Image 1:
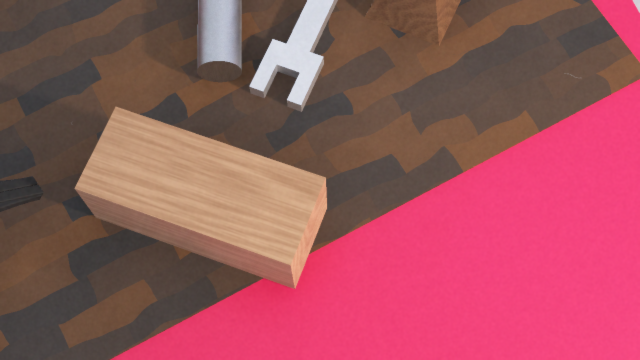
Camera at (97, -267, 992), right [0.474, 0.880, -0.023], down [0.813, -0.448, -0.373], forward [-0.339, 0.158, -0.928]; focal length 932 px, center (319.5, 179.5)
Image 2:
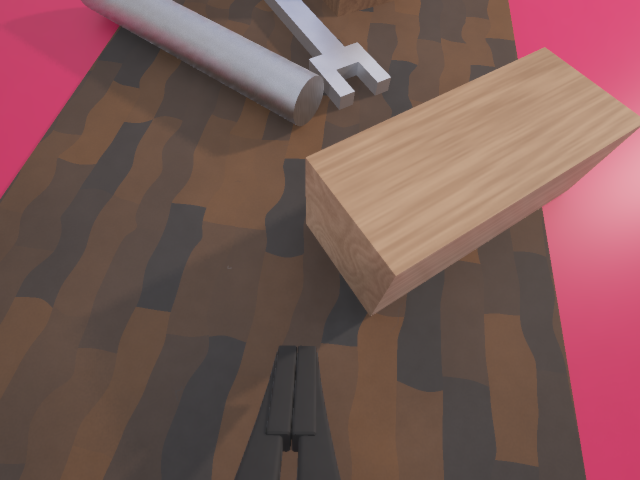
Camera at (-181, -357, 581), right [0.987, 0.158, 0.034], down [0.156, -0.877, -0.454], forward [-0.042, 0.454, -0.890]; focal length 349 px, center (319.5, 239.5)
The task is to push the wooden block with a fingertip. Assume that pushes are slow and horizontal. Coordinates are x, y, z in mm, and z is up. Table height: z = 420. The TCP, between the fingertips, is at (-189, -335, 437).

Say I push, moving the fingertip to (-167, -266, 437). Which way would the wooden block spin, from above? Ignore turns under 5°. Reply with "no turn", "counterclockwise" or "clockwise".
clockwise

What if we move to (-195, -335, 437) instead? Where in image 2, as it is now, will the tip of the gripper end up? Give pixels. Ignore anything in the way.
(282, 350)
